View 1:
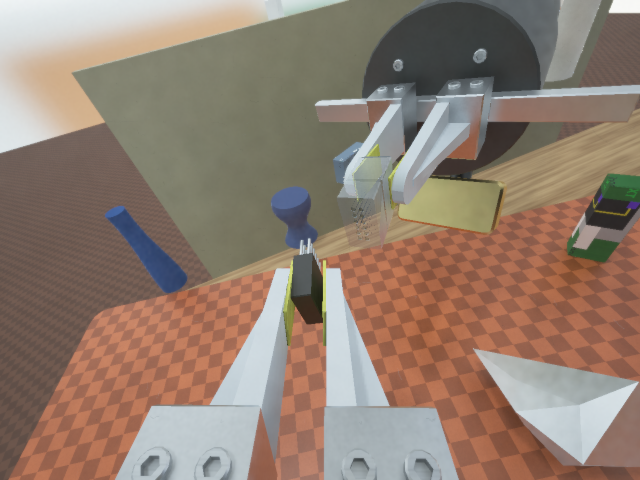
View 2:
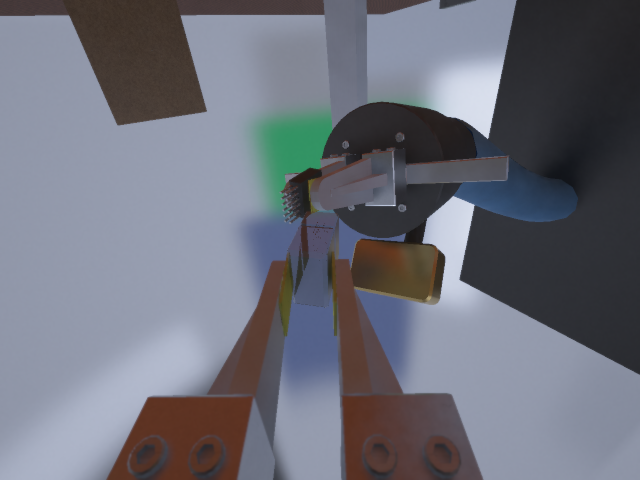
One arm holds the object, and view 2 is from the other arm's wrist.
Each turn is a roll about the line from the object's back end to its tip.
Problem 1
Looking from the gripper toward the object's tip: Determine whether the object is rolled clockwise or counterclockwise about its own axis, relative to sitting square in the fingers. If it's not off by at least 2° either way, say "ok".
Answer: counterclockwise
